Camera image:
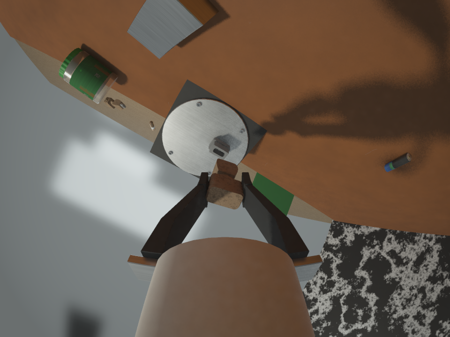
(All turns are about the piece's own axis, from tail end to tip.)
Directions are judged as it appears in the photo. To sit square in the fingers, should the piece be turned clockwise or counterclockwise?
counterclockwise
